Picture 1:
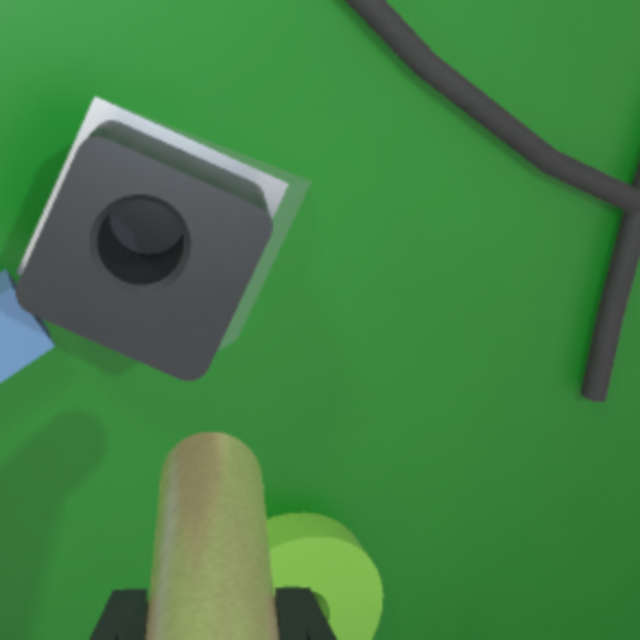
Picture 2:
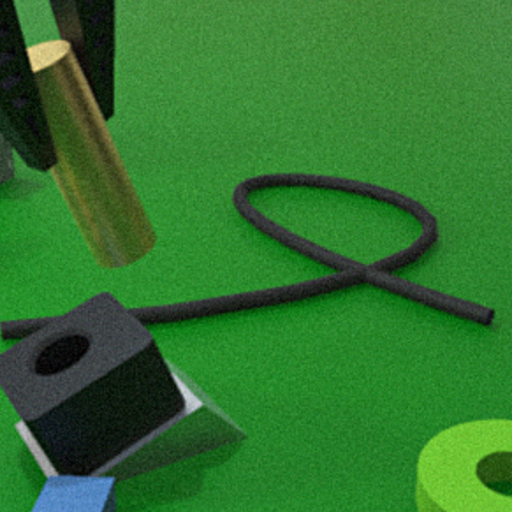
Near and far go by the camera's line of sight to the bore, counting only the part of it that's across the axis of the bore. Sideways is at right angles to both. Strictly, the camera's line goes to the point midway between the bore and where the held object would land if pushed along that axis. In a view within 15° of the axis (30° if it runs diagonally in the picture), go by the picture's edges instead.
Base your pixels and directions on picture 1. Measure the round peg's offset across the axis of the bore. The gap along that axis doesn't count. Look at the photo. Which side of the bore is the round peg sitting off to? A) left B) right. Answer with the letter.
B
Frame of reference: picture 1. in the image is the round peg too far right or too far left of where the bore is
too far right
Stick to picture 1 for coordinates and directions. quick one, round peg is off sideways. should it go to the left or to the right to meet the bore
to the left
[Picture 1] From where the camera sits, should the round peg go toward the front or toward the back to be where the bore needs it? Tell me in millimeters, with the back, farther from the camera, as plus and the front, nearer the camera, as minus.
-29.7 mm
